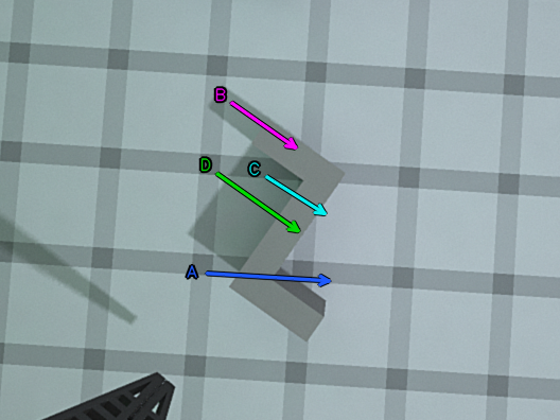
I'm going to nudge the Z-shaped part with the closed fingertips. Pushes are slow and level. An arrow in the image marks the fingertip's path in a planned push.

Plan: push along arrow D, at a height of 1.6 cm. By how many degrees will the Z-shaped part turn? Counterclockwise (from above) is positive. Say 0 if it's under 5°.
0
